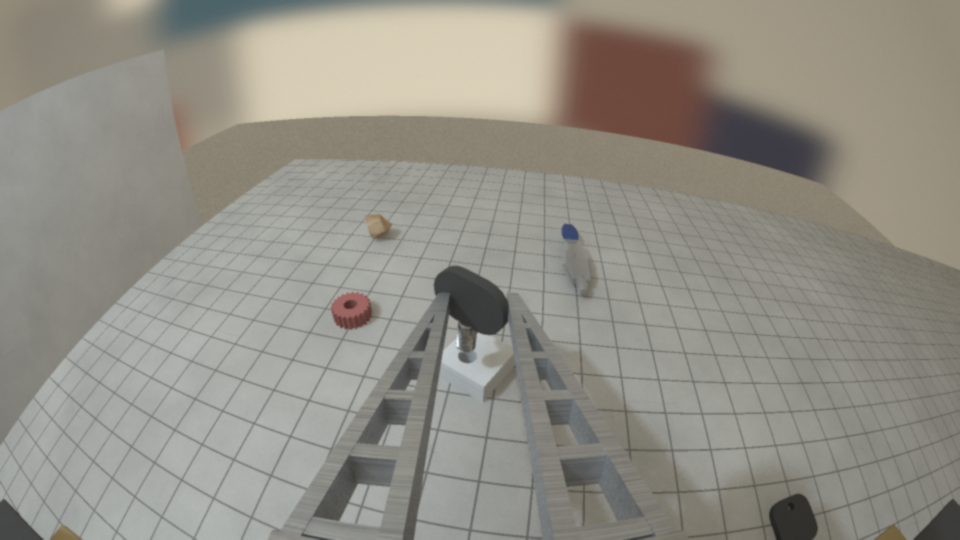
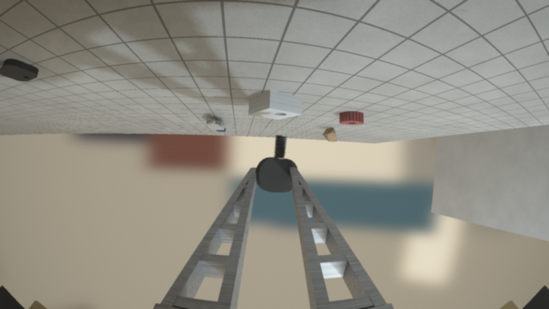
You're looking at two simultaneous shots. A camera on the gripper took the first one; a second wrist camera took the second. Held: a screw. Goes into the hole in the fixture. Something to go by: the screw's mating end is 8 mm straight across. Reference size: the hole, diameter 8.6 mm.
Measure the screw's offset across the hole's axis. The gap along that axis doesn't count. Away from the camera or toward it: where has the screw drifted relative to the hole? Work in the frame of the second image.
Toward it
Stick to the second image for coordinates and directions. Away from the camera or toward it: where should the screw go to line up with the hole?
Away from it
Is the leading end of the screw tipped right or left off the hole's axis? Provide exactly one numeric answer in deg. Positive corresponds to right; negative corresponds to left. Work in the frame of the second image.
4
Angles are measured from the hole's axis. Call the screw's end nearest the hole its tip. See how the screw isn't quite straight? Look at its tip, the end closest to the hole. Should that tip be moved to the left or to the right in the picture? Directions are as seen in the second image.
Left
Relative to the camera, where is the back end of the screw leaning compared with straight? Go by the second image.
Toward the camera
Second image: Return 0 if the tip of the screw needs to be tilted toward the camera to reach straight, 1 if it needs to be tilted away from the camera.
0
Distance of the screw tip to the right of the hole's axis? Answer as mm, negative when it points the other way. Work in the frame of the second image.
1
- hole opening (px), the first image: x=467, y=356
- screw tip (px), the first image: x=465, y=346
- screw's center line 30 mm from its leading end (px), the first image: x=471, y=289
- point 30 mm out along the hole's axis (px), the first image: x=468, y=305
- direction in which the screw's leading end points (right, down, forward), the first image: [-0.09, 0.79, 0.61]
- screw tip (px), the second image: x=281, y=135
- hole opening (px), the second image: x=280, y=114
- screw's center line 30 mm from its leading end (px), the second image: x=277, y=183
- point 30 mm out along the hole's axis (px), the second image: x=279, y=158
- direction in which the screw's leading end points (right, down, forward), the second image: [0.09, -0.99, 0.05]
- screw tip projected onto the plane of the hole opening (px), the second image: x=282, y=111
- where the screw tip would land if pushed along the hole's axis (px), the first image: x=465, y=370
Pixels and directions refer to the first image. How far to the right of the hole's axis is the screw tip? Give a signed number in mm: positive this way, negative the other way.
-1
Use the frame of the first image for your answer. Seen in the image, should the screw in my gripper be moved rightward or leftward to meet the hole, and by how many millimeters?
Rightward, 1 mm
